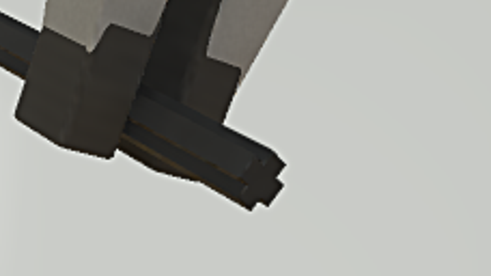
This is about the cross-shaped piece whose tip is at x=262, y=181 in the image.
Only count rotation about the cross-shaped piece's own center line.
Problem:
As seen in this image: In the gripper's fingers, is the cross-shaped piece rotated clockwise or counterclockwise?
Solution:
Clockwise
